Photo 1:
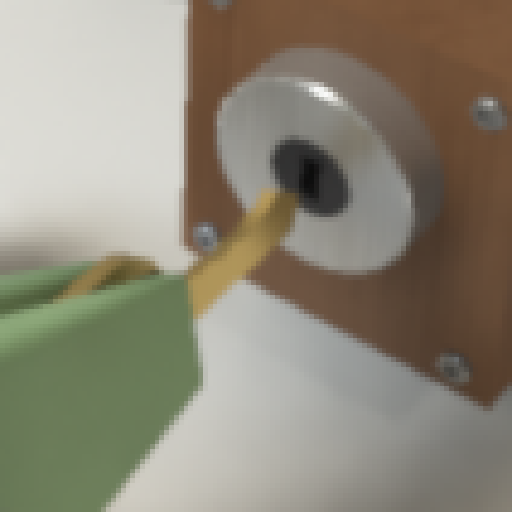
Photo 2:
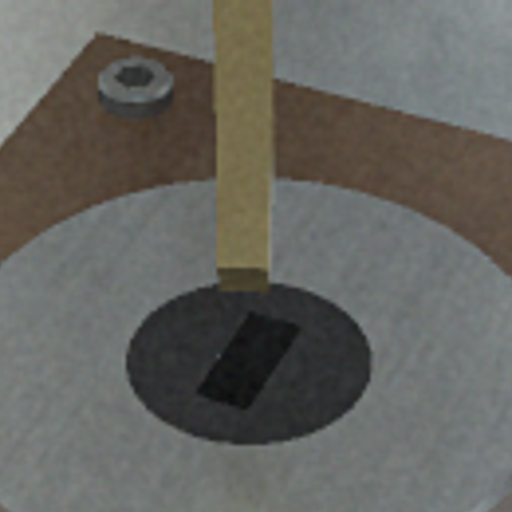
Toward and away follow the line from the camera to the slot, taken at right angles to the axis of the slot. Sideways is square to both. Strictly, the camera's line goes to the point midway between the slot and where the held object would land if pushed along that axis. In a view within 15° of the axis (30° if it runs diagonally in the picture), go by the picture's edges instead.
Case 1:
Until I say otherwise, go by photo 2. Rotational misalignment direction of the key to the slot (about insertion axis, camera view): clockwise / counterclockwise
counterclockwise
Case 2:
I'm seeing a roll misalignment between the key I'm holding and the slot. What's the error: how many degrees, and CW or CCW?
22° CCW
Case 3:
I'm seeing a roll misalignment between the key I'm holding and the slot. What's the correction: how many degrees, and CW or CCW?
22° CW
